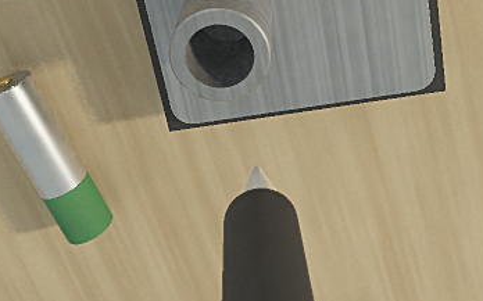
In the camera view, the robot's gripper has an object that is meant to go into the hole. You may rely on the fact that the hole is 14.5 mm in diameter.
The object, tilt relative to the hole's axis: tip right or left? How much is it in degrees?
Left, 2°

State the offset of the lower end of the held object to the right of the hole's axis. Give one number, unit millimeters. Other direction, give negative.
10.2

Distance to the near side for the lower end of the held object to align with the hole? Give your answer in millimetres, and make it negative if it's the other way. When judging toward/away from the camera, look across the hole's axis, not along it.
24.1

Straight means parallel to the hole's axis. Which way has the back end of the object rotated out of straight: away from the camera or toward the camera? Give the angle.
Toward the camera, 12°

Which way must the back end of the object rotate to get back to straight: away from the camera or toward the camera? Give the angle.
Away from the camera, 12°

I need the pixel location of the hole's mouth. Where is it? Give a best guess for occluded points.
(219, 56)

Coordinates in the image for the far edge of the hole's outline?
(216, 87)

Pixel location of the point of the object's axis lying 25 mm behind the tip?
(260, 219)

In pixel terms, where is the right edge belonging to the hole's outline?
(254, 60)

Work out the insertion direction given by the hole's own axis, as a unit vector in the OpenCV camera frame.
[0.00, -0.40, 0.92]

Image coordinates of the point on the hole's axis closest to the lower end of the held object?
(218, 64)

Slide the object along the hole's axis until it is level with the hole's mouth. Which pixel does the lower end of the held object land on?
(256, 161)

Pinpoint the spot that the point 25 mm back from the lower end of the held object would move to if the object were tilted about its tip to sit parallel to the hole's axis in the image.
(252, 242)

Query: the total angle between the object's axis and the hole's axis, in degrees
12°
